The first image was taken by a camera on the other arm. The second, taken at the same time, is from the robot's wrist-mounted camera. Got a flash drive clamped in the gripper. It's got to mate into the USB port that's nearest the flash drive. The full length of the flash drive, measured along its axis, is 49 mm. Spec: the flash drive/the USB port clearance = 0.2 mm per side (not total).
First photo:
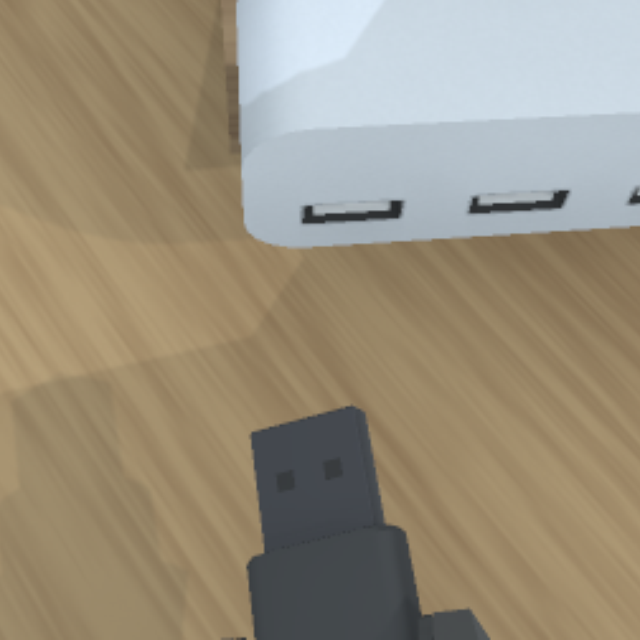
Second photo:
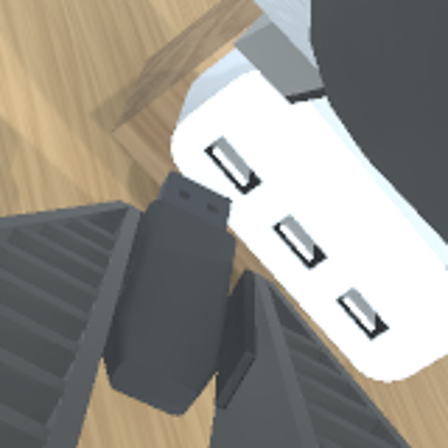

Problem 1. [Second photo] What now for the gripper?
Swing the flash drive's tail end 7° toward the viewer, pivoting on its tip. Roll it 22° clockwise, as seen from its tail end. Shift the flash drive 5.5 mm to the right and 4.8 mm away from the viewer. Then slide it straight in.
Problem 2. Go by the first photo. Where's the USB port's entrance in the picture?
(352, 212)
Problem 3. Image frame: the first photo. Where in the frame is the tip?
(307, 421)
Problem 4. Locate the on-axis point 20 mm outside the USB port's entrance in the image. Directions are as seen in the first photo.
(369, 372)
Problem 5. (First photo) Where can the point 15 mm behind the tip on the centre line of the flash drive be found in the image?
(331, 574)
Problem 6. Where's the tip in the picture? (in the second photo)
(196, 193)
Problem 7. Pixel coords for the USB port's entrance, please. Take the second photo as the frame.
(233, 166)
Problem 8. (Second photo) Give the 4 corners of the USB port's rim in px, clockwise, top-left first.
(203, 150), (222, 135), (262, 182), (243, 195)
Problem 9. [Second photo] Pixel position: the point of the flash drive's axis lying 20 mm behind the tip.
(181, 261)
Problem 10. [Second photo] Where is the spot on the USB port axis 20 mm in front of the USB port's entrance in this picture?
(223, 211)
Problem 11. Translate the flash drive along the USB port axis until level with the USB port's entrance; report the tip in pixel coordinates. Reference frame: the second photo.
(211, 137)
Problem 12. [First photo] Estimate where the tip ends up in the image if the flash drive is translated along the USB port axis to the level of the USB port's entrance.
(294, 213)
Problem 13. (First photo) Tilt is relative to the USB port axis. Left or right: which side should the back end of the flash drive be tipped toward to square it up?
Left
